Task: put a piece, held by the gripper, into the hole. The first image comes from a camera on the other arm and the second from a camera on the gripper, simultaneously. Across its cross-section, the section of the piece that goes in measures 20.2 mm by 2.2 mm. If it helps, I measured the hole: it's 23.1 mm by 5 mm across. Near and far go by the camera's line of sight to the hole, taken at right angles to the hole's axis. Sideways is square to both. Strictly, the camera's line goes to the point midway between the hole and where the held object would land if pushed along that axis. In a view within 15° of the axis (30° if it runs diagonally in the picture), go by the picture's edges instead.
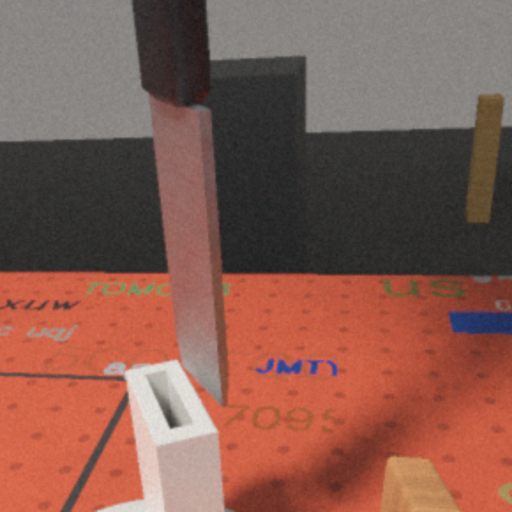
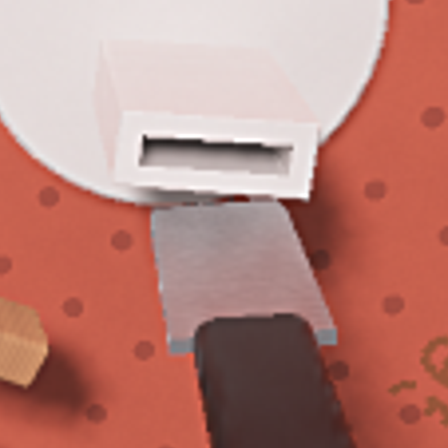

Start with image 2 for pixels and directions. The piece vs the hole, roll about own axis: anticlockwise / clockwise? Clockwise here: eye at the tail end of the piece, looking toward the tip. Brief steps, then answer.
Across its tip, its midline runs from (153, 211) to (275, 202)
Matched to the hole, that would run from (153, 202) to (275, 212)
So it's rolled about 10° anticlockwise
Final answer: anticlockwise
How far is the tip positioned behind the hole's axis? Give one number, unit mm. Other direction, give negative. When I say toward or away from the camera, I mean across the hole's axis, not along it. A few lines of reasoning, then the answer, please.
Image 2: tip at (213, 207), hole at (215, 155)
Image 1: tip at (204, 385), hole at (167, 397)
Let g be the gap along the axis, d the offset away from image 2's camera, and s the offset to the right in image 2
s ≈ -3.3 mm
In image 2 it looks 7.4 mm out along the axis: 0.31 g + 0.95 d + 0.02 s = 7.4
In image 1 it looks 1.7 mm out along the axis: 0.85 g + 0.33 d + 0.41 s = 1.7
Solving: g = 0.6 mm, d = 7.7 mm
Final answer: +7.7
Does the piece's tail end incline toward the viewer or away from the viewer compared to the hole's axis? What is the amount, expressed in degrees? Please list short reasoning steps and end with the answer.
Tip at (213, 207)
50 mm back along its center line: (244, 318)
If it were straight, that would be at (262, 325)
The difference has a component of 12.7 px toward the viewer
At about 7.08 px/mm, that's 12.7 / 7.08 = 1.8 mm
Its tail end leans asin(1.8 / 50) = 2° that way, so its tip points away from the viewer
Final answer: 2 deg toward
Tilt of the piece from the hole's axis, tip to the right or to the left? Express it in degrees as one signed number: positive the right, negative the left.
+2
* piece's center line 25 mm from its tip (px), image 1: (194, 279)
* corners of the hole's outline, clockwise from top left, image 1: (144, 374), (166, 369), (194, 423), (169, 429)
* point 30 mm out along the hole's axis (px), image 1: (151, 264)
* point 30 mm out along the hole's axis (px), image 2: (242, 215)
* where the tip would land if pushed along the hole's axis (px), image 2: (213, 206)
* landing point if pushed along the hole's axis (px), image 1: (204, 387)
